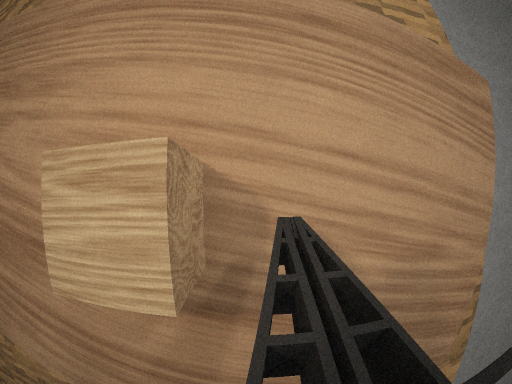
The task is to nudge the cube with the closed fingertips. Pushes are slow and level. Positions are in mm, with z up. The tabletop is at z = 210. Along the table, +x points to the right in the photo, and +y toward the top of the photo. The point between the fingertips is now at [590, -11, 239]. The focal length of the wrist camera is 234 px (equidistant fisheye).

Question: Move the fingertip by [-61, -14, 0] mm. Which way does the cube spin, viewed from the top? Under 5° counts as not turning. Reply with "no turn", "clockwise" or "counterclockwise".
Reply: clockwise

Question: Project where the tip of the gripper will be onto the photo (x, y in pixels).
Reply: [163, 250]

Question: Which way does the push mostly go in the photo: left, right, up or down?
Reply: left

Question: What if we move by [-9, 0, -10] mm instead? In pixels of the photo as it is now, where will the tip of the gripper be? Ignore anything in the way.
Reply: [268, 220]

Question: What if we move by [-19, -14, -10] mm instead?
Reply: [249, 247]

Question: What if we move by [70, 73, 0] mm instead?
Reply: [400, 93]

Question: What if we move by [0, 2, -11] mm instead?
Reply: [285, 217]

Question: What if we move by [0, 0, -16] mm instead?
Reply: [283, 219]
